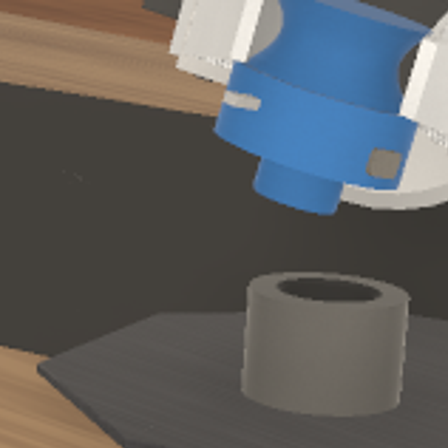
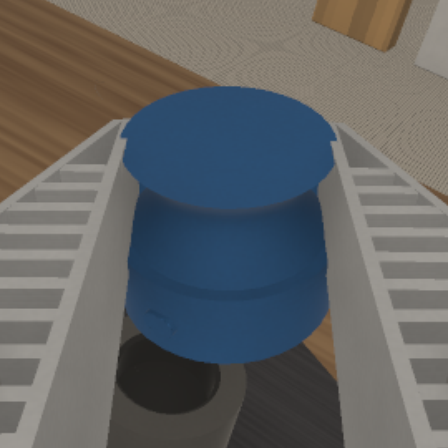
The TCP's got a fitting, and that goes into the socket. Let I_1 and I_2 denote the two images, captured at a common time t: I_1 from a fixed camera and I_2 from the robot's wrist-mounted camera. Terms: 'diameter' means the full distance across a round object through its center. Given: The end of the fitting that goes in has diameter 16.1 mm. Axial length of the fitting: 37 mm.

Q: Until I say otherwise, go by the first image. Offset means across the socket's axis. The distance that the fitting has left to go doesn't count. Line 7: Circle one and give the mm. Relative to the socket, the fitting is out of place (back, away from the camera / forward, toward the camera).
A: Back, away from the camera, 0.7 mm

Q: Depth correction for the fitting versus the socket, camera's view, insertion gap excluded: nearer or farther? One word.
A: nearer

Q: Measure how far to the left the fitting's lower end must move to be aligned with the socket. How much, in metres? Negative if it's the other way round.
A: -0.0079

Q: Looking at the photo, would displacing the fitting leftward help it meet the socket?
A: No

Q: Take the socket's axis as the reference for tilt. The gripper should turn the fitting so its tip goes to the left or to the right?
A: So the tip goes to the right.

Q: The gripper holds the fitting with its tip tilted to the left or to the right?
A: The tip is tilted to the left.

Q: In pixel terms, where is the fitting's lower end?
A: (293, 200)

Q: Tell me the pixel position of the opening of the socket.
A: (329, 290)

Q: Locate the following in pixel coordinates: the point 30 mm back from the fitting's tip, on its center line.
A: (341, 41)

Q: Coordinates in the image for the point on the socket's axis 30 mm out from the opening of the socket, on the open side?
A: (342, 128)

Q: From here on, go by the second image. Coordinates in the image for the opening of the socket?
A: (167, 369)

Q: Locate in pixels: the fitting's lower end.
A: (227, 312)

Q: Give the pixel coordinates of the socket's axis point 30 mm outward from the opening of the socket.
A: (199, 247)

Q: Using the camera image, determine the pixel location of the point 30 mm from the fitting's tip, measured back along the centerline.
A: (229, 176)

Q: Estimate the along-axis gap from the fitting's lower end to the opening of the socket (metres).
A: 0.0160 m

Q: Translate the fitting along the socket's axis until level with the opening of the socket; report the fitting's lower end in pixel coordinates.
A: (209, 372)

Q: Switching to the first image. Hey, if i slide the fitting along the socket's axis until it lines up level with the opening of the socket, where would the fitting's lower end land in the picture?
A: (287, 285)
